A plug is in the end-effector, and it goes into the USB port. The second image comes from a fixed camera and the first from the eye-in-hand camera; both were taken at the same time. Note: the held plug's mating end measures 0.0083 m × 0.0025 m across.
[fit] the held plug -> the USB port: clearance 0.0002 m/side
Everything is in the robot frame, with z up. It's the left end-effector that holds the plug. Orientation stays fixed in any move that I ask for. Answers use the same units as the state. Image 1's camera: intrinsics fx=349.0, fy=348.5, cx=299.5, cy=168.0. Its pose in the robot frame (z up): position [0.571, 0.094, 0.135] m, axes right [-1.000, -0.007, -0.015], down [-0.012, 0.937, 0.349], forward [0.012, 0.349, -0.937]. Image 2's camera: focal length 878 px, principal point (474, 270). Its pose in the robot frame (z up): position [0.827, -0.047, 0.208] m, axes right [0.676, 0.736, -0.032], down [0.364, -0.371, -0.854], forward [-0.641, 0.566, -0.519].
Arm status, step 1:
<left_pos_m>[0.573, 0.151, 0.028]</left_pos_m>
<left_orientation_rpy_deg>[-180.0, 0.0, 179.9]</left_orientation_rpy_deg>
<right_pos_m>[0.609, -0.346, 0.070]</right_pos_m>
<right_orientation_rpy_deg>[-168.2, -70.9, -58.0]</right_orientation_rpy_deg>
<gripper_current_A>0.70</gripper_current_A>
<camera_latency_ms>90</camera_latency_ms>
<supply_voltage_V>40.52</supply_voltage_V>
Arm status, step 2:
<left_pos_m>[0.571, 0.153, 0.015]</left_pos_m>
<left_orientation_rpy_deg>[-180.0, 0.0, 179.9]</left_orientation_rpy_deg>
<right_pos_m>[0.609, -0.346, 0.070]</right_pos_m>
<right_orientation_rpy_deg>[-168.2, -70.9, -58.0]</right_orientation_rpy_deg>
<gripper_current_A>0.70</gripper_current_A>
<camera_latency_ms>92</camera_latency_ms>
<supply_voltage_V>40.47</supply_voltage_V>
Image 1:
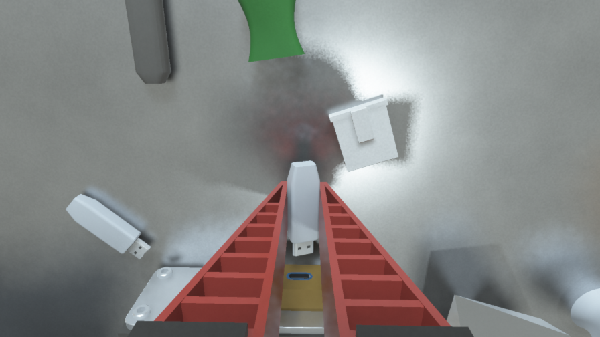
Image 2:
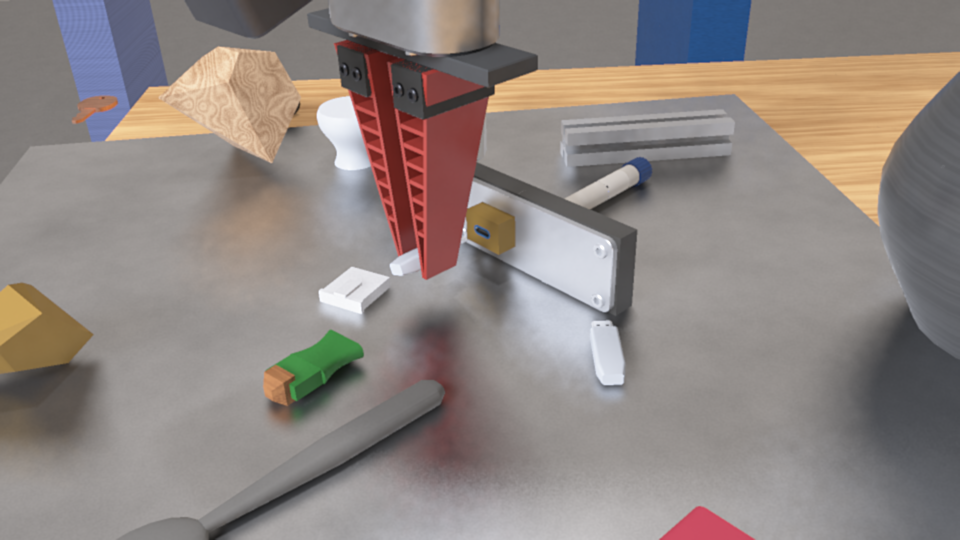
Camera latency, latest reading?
92 ms
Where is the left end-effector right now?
[0.571, 0.153, 0.015]
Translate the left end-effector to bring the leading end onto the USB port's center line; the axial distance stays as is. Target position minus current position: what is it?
[0.001, 0.000, -0.001]
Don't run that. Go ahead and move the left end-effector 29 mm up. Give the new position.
[0.571, 0.153, 0.044]
